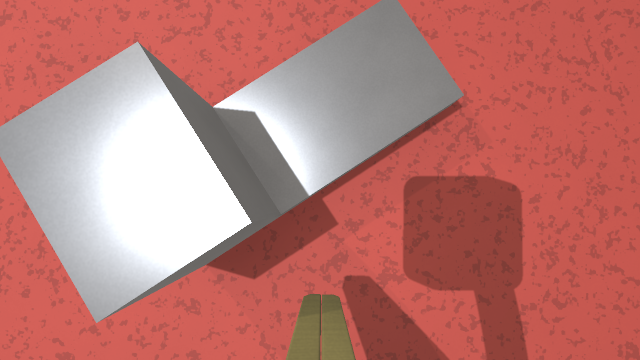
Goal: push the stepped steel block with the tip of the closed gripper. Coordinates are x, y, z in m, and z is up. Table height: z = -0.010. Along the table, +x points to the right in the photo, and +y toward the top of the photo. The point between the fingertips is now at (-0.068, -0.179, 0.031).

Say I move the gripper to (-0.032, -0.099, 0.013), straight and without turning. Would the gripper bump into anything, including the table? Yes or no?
No

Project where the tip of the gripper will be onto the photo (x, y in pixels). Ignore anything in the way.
(415, 72)

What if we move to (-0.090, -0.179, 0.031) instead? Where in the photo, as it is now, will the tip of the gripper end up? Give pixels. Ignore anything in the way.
(250, 300)

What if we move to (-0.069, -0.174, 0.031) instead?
(317, 284)
